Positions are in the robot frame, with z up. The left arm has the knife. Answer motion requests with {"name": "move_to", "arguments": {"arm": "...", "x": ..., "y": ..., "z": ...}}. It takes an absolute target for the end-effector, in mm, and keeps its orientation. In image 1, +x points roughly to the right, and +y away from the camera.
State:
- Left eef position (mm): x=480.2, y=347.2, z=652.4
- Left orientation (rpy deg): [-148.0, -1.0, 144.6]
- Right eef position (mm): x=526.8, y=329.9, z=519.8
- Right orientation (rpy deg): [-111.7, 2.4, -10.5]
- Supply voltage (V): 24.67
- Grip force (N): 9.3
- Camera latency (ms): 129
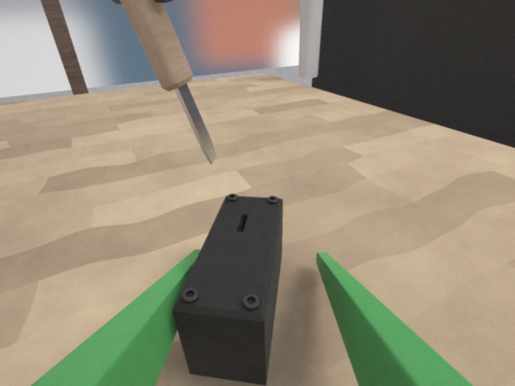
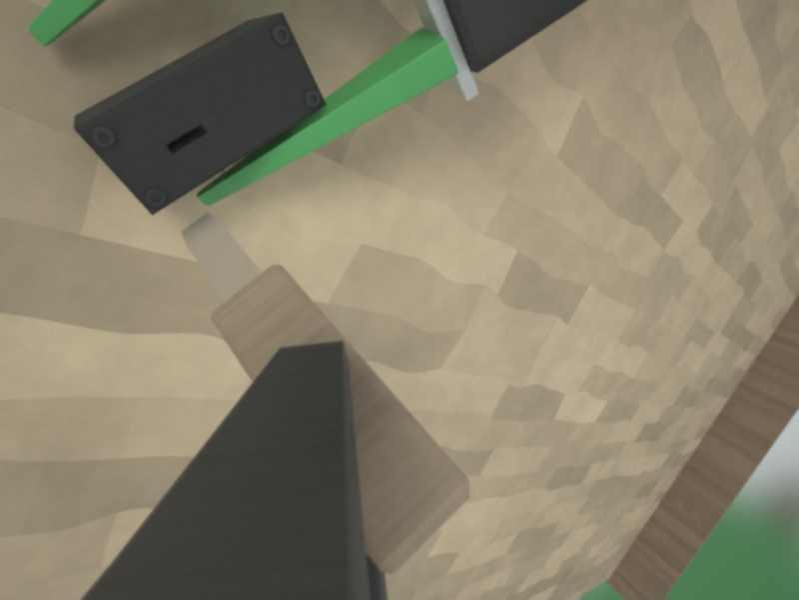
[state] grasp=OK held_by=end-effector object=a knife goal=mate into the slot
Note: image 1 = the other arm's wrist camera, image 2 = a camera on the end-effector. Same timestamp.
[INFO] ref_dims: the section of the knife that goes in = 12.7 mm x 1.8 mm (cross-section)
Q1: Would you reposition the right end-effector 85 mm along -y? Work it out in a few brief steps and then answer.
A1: Now at x=526.8, y=329.9, z=519.8
Move by x=0.0, y=-85.0, z=0.0
x: 526.8 + 0.0 = 526.8
y: 329.9 - 85.0 = 244.9
z: 519.8 + 0.0 = 519.8
=> {"name": "move_to", "arguments": {"arm": "right", "x": 526.8, "y": 244.9, "z": 519.8}}
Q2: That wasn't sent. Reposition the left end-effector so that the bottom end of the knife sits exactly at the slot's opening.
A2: {"name": "move_to", "arguments": {"arm": "left", "x": 491.2, "y": 327.2, "z": 625.7}}
